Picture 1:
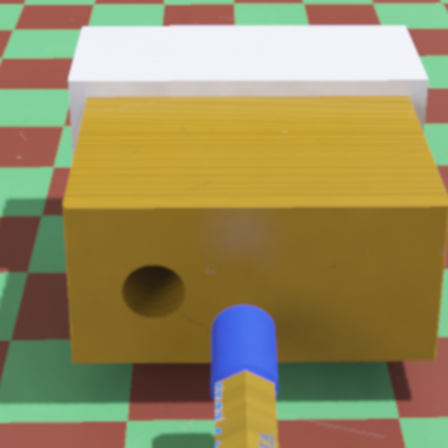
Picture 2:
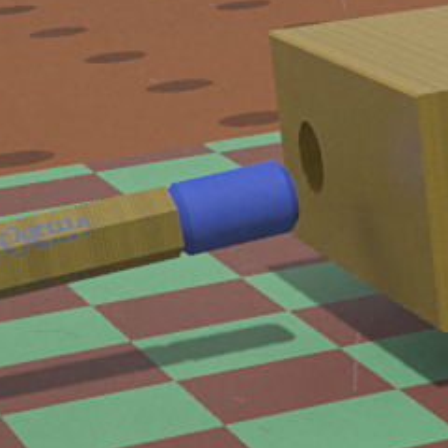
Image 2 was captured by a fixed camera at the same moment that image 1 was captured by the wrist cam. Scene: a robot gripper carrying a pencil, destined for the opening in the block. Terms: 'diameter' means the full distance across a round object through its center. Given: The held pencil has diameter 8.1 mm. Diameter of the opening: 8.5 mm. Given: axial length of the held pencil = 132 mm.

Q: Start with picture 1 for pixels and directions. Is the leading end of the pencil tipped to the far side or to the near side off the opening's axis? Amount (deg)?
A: near side, 3.3°
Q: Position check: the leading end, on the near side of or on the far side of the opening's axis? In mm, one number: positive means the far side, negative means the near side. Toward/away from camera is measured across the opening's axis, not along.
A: +1
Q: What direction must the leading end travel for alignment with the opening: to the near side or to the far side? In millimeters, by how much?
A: near side, 1 mm
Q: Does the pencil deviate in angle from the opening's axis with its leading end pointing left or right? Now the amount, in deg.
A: right, 0.6°
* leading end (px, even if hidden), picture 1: (243,325)
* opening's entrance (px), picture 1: (153,292)
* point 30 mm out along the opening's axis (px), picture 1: (142,445)
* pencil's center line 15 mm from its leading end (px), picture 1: (245,407)
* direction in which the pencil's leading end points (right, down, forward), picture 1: [-0.01, -0.46, 0.89]
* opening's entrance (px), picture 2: (311,158)
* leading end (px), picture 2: (289,194)
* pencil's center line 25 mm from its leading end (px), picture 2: (63,246)
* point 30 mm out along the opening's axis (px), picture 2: (47,202)
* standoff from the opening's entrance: 6 mm
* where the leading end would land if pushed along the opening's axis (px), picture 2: (345,185)
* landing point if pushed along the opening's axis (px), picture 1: (241,297)
